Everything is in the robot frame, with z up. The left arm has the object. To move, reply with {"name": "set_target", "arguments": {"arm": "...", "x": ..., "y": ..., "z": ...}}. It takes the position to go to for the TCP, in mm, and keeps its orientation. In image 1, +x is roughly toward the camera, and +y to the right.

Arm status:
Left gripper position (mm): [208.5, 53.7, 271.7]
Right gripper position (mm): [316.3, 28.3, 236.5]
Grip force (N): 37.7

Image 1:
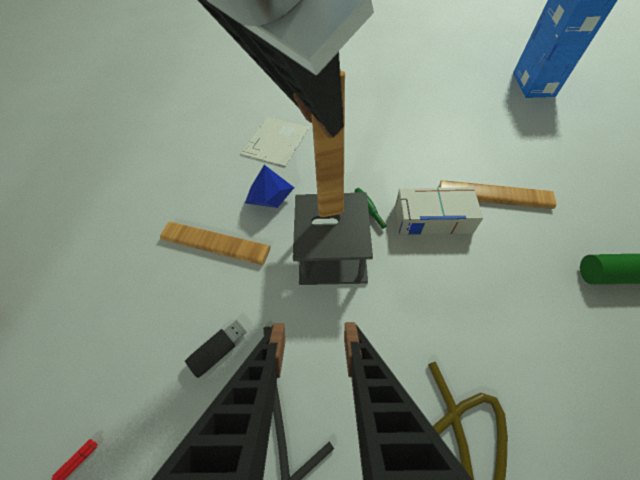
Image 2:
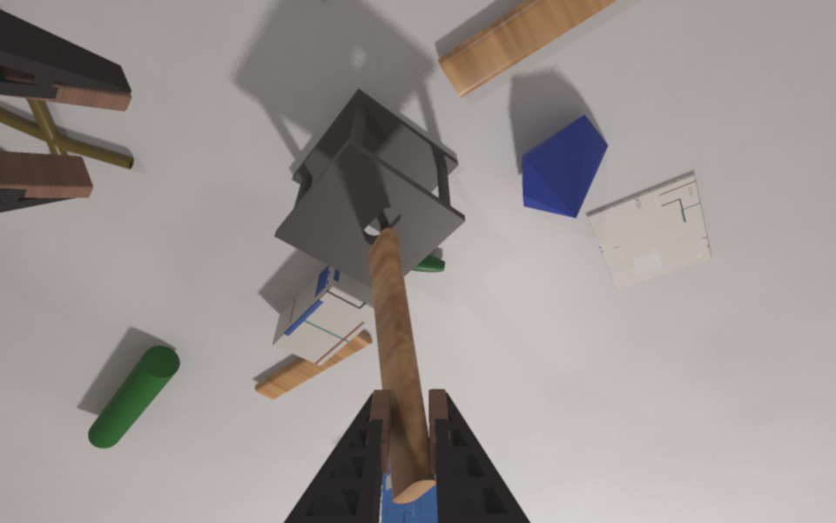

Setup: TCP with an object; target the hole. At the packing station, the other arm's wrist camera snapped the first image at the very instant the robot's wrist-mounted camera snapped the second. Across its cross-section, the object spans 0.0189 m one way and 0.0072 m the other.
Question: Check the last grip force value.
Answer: 37.7 N

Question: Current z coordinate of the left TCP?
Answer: 271.7

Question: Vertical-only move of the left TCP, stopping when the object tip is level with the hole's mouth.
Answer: {"name": "set_target", "arguments": {"arm": "left", "x": 208.5, "y": 53.7, "z": 267.2}}
